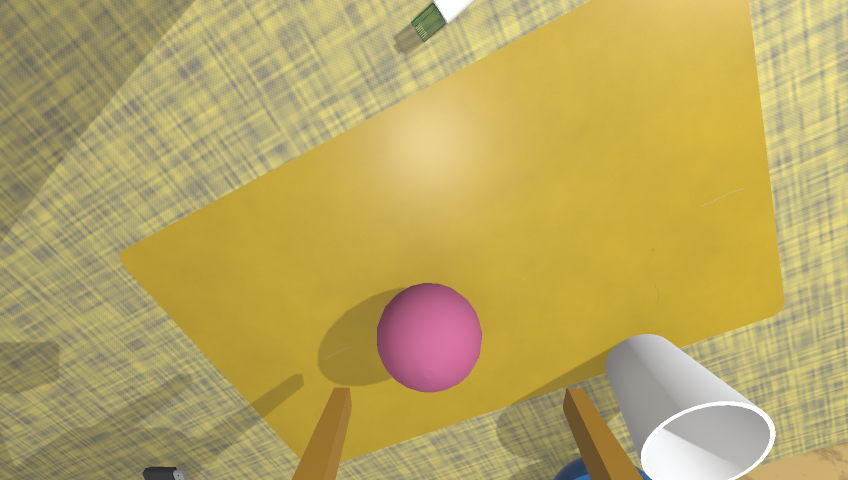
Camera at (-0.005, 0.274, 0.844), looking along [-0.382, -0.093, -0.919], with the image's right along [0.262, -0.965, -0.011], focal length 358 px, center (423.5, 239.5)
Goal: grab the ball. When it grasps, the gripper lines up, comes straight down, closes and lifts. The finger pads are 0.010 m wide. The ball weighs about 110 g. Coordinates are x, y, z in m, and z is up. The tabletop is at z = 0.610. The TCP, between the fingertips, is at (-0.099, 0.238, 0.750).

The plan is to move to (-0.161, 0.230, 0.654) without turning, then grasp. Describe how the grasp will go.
It's held firmly, and lifts cleanly.

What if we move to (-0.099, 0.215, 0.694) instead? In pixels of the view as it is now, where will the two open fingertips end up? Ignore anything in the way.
(416, 318) and (567, 318)
